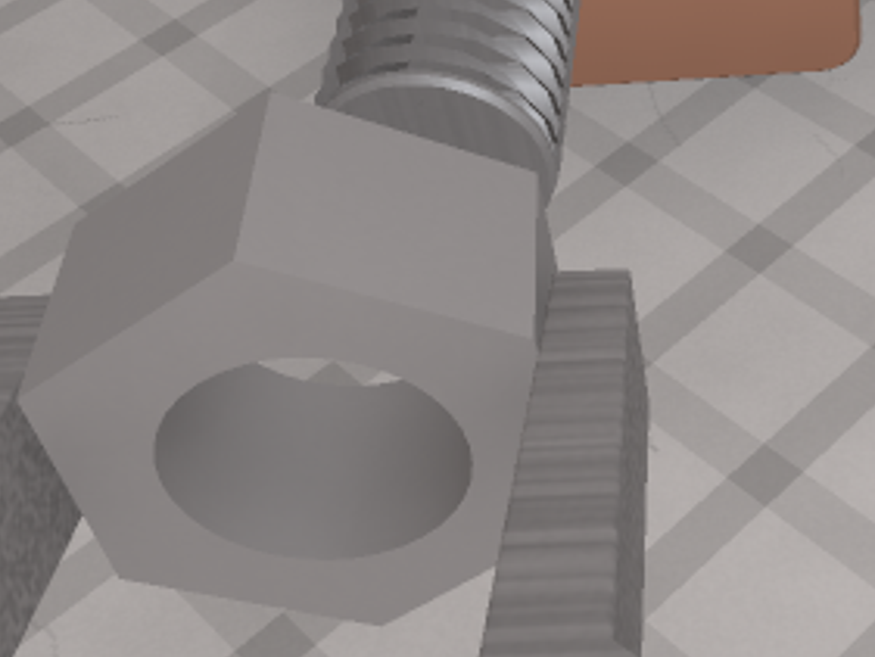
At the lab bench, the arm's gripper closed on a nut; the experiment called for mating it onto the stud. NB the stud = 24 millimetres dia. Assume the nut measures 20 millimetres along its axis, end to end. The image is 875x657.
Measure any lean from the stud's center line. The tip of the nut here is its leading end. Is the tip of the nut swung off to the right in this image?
No.
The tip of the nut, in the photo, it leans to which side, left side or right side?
left
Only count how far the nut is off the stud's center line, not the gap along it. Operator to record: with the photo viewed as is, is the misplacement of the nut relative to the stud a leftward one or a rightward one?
Leftward
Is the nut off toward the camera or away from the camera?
away from the camera
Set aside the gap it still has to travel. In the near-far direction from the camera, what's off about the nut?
It's too far from the camera.
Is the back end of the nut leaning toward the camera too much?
Yes
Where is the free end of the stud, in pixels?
(432,171)
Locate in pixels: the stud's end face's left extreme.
(314,145)
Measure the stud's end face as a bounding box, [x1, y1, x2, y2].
[314, 85, 548, 249]
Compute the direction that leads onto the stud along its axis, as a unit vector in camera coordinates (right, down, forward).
[-0.03, -0.75, 0.66]
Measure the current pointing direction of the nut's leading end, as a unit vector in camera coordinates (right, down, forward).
[-0.12, -0.68, 0.72]
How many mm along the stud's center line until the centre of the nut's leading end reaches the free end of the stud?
14.5 mm
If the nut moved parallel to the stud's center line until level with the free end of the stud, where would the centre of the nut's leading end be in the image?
(368,176)
